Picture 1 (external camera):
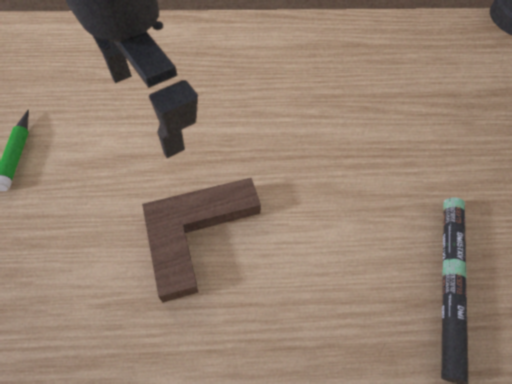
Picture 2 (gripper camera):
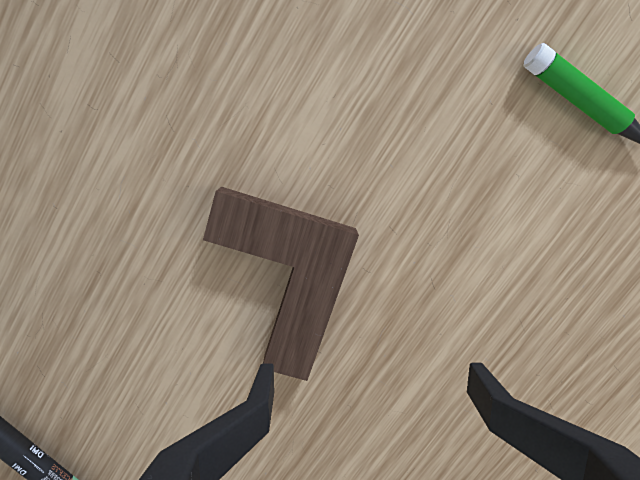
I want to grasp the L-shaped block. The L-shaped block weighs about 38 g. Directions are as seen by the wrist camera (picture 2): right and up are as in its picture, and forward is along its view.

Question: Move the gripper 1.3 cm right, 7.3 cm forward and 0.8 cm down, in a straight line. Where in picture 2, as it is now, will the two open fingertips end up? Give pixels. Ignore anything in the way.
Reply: (314, 349) and (444, 348)

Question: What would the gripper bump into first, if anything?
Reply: Nothing

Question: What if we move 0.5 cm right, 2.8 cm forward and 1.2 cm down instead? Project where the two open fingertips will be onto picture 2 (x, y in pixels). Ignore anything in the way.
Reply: (293, 386) and (456, 385)
